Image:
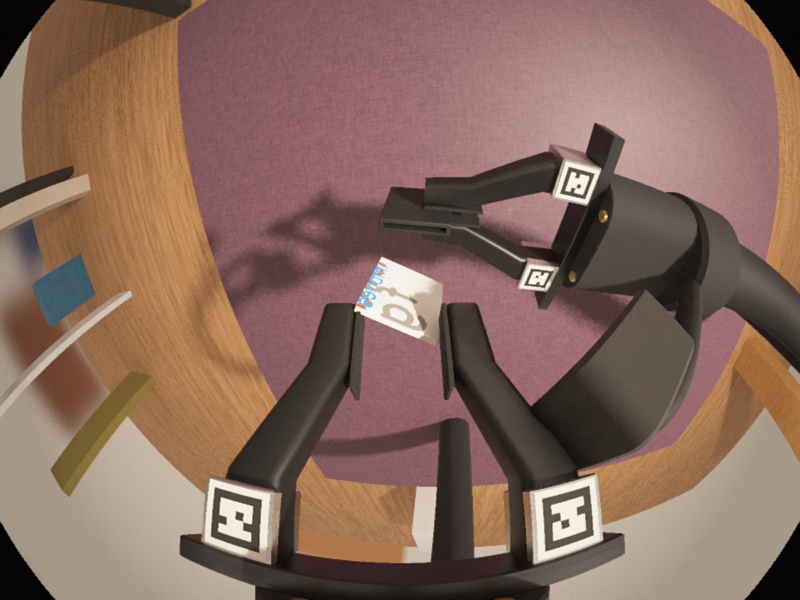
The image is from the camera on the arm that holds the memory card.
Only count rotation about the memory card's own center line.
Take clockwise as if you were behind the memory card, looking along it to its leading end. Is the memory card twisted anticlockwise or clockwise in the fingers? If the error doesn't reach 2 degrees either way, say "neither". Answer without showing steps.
Clockwise
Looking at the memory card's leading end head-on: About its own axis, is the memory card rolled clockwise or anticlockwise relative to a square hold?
Anticlockwise
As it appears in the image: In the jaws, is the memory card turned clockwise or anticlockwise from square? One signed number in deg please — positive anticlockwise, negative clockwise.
-22.4
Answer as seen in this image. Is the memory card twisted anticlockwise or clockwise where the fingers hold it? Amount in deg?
Clockwise, 22.4 degrees
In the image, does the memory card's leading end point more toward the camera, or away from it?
Away
